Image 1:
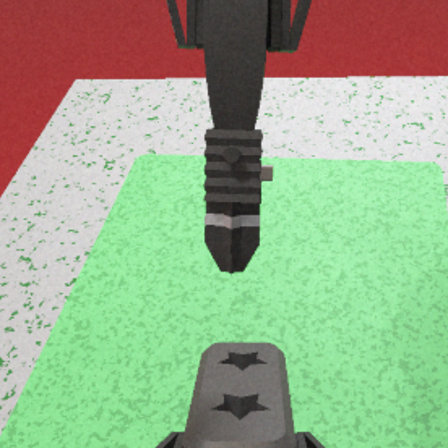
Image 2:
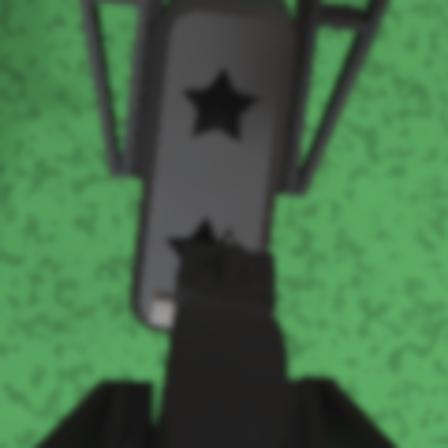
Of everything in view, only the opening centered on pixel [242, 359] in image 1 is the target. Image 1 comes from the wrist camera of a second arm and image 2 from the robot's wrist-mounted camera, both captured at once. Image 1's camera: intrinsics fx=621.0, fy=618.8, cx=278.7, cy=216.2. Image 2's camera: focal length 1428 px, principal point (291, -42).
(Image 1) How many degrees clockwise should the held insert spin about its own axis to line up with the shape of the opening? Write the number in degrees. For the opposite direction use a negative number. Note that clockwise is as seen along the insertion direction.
-2
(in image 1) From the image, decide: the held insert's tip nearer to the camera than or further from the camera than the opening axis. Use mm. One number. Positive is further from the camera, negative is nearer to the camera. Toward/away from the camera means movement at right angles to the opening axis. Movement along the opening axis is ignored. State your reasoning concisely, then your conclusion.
Image 1: leading end at (232, 271), opening at (242, 359)
Image 2: leading end at (223, 254), opening at (201, 255)
Let g be the gap along the axis, d the offset away from image 1's camera, and s the offset to the right in image 1
s ≈ -2.5 mm
In image 1 it looks 17.5 mm out along the axis: 0.92 g + 0.38 d = 17.5
In image 2 it looks -0.2 mm out along the axis: 0.34 g + 0.94 d - 0.03 s = -0.2
Solving: g = 22.5 mm, d = -8.4 mm
Answer: -8.4
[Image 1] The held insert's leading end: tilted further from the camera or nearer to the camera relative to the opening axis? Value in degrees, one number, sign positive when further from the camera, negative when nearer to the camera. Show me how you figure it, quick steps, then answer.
If it were straight, the held insert would be seen about 75° from end-on
It's seen about 76° from end-on
Its back end leans 76 - 75 = 1° further from the camera, so its leading end points nearer to the camera
Answer: -1
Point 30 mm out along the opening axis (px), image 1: (244, 226)
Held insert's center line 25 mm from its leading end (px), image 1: (234, 146)
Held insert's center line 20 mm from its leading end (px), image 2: (221, 315)
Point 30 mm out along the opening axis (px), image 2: (196, 340)
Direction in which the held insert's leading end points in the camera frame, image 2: [-0.03, -0.14, 0.99]
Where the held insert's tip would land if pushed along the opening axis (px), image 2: (224, 199)
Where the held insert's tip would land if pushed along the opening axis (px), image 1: (230, 375)
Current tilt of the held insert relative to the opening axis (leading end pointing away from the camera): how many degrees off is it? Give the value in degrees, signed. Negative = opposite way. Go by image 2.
0
